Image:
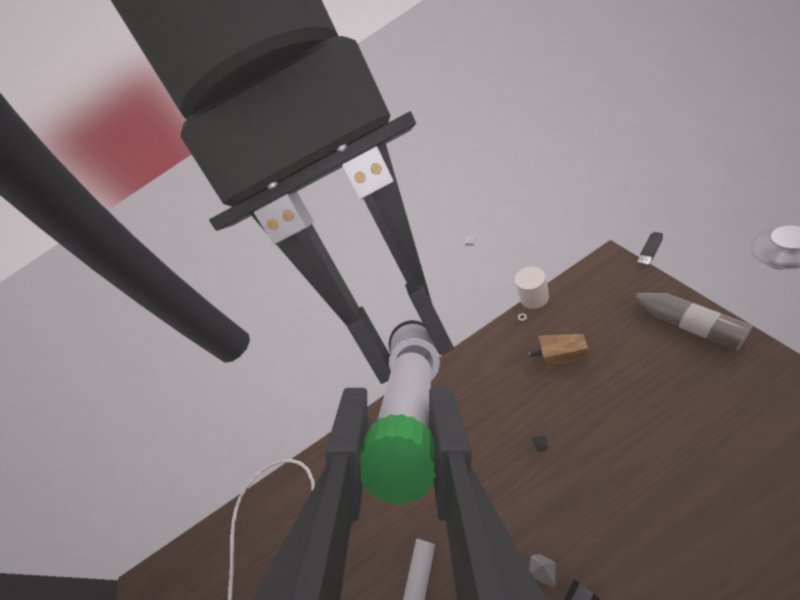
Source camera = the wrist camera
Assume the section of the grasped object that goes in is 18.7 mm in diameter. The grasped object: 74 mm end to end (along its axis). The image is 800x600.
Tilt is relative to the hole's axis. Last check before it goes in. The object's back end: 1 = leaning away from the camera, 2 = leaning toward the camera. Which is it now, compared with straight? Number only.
1
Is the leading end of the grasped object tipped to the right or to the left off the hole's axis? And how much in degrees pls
6° right
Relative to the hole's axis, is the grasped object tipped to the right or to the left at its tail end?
left
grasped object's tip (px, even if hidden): (411, 370)
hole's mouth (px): (414, 363)
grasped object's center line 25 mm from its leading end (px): (407, 394)
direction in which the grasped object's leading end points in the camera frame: [0.09, -0.23, 0.97]
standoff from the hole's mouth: 12.0 mm
